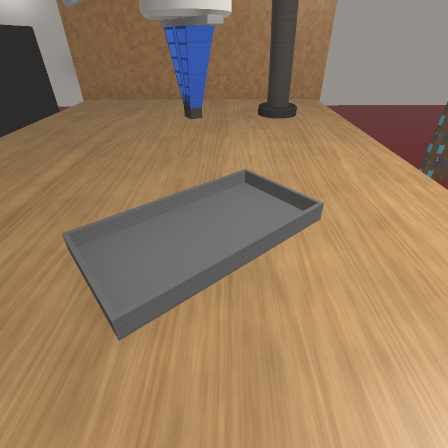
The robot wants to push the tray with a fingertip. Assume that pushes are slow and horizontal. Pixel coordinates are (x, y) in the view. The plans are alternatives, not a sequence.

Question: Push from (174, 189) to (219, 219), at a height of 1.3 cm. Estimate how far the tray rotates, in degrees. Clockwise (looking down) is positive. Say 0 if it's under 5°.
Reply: 20

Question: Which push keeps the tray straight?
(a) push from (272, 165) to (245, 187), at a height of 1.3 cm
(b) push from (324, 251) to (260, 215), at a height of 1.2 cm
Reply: (a)

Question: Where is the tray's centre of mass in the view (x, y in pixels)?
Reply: (203, 229)

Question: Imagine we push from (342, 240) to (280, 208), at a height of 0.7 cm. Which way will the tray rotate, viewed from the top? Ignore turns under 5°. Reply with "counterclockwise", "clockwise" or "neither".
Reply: counterclockwise

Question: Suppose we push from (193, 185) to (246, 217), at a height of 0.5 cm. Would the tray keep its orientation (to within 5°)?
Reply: No.

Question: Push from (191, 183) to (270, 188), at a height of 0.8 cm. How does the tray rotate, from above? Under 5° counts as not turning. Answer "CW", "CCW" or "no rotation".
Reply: CW

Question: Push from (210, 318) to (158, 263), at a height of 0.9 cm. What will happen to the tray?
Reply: It slides, and turns clockwise by about 20° (seen from above).

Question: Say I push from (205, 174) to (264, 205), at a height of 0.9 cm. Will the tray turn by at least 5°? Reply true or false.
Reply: true
